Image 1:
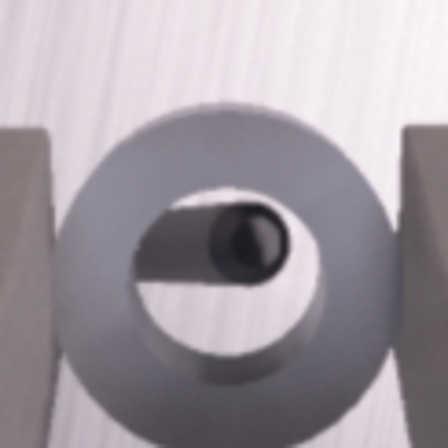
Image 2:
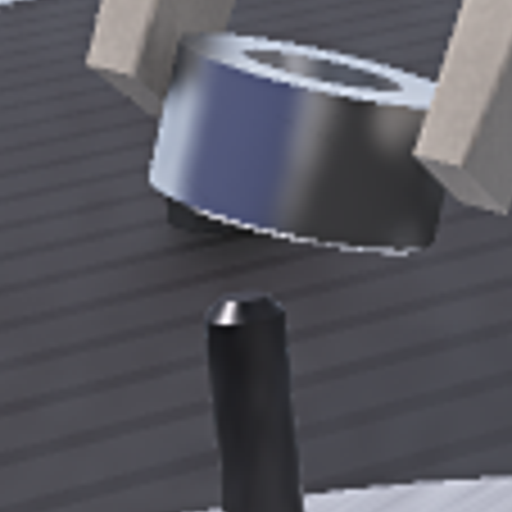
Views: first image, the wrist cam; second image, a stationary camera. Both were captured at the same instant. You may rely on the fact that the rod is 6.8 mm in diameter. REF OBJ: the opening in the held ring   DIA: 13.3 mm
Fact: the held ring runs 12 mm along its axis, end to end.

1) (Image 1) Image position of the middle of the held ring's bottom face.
[226, 264]
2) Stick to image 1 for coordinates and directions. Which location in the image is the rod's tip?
[255, 243]
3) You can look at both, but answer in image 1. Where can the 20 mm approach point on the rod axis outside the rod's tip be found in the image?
[345, 240]
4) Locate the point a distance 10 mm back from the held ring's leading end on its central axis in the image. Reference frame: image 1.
[226, 284]
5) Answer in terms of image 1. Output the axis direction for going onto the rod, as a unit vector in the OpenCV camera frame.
[-0.27, -0.02, 0.96]
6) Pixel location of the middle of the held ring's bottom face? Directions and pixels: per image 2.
[290, 211]
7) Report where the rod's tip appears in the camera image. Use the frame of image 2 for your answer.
[242, 296]
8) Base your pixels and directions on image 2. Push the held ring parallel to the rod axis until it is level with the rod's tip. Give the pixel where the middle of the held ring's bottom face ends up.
[298, 291]
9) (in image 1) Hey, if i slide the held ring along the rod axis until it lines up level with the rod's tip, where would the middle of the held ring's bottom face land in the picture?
[201, 264]
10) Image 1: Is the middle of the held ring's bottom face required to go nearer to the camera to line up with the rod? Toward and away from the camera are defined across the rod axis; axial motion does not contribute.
No
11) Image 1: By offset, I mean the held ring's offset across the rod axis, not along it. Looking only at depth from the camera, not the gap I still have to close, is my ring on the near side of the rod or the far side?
It's on the near side.
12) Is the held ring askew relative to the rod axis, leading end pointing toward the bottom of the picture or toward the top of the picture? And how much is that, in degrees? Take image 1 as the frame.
Up, 7.4 degrees
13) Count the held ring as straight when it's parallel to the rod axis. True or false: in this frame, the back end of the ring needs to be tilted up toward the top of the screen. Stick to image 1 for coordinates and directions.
True
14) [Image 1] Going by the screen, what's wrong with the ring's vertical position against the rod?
It's low
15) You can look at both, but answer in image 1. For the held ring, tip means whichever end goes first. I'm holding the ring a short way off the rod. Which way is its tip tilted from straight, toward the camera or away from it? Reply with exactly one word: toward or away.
away
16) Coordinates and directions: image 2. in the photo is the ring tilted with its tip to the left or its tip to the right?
left
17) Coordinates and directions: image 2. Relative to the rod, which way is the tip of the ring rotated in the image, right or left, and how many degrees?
Left, 18.2 degrees
